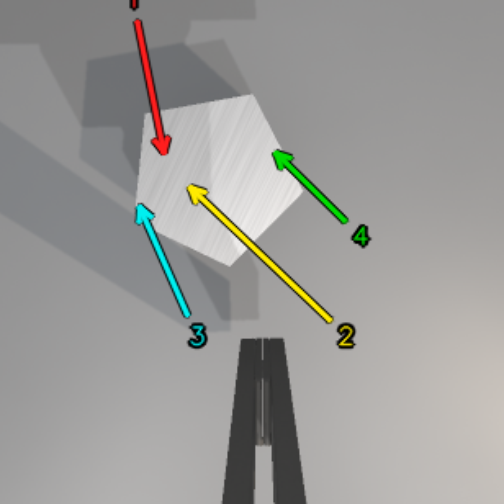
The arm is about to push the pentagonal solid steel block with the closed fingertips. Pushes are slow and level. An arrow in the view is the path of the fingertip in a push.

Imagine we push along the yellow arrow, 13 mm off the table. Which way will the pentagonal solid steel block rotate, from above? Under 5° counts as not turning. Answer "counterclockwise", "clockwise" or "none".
clockwise
